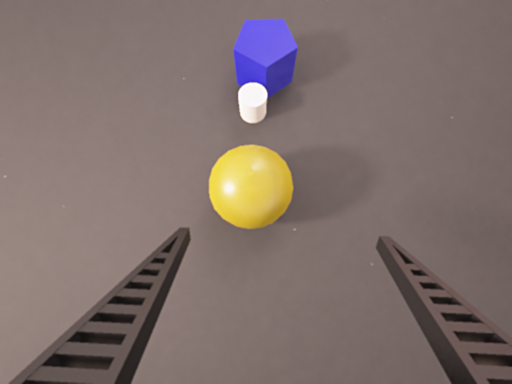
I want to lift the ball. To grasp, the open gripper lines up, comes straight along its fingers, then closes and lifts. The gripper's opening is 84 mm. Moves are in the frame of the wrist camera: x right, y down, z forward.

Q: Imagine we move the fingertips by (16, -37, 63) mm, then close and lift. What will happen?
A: A finger hits the ball on the way in.

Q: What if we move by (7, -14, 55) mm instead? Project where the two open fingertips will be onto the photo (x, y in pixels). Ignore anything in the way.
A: (221, 199) and (346, 203)

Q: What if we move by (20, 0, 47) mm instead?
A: (240, 221) and (371, 226)

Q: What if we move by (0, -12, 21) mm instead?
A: (200, 205) and (358, 211)

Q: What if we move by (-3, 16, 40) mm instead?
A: (201, 248) and (339, 255)
